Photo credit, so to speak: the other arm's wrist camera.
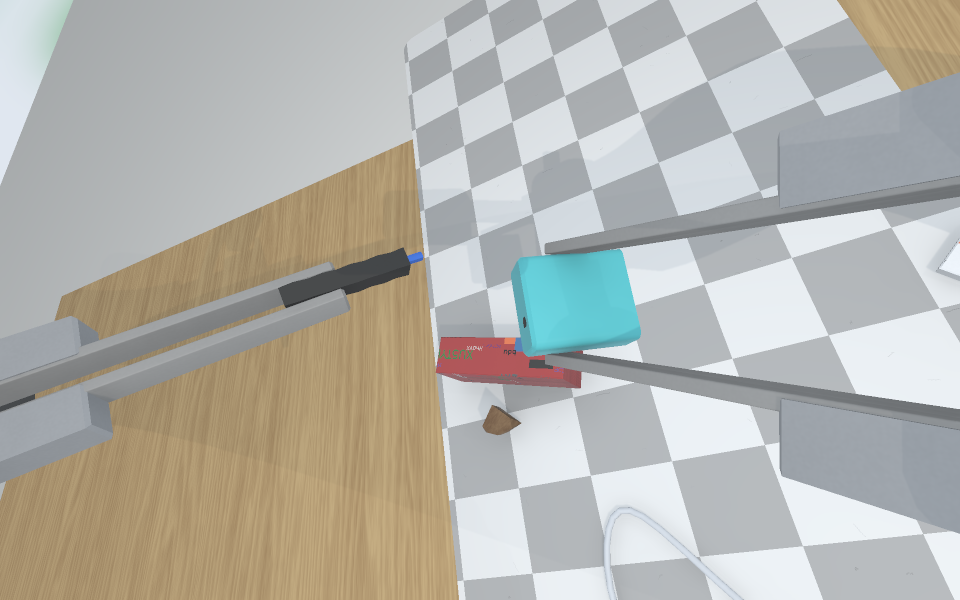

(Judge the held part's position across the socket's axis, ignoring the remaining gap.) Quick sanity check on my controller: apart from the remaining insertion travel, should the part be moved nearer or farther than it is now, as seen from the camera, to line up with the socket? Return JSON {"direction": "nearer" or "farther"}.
{"direction": "nearer"}
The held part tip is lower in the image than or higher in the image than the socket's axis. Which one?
higher
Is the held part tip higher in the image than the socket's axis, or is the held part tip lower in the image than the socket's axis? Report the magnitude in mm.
higher, 25.0 mm
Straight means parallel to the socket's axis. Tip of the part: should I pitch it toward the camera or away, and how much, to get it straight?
Toward, 11°
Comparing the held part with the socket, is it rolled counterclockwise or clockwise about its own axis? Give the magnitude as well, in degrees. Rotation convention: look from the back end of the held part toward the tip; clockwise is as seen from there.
Hard to tell from this view: probably between 25° clockwise and 23° counterclockwise. I'd look again from closer, or from another side.
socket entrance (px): (524, 323)
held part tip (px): (422, 256)
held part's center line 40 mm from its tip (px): (308, 293)
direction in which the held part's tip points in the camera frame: [0.88, -0.33, 0.33]
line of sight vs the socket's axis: 76°
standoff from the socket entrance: 28.0 mm
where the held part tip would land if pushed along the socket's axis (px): (499, 250)
